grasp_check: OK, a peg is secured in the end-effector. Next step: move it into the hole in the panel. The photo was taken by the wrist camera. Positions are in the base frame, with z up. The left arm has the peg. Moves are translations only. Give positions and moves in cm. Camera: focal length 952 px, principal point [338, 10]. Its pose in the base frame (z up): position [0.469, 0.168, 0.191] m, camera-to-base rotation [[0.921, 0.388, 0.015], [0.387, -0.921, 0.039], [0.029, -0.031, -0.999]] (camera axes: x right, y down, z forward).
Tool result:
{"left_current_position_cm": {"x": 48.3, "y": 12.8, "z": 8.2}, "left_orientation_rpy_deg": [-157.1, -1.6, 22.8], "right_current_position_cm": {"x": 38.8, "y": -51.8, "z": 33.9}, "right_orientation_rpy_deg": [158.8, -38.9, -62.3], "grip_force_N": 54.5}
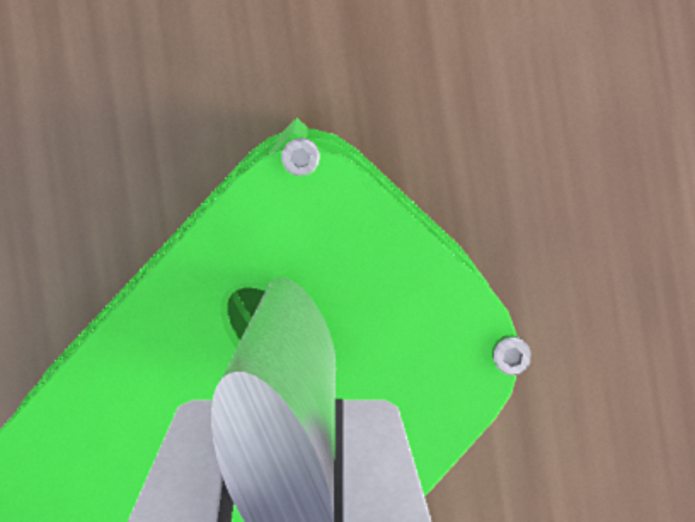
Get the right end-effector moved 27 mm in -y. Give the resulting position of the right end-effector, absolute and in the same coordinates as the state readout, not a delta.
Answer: {"x": 38.8, "y": -54.5, "z": 33.9}
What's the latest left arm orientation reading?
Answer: [-157.1, -1.6, 22.8]
